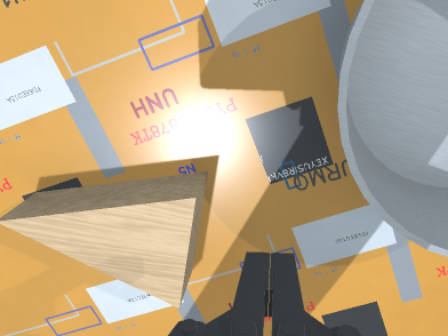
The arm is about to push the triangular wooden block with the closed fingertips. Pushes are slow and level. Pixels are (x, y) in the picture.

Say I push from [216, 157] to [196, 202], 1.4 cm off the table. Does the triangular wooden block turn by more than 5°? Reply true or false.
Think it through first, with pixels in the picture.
In the picture, it goes mostly down.
The center of mass is at [135, 228]. Projected to the push's height, it's at [138, 223].
The push's line passes right of the center of mass.
Pushing down, right of the center of mass, turns it clockwise.
Answer: true
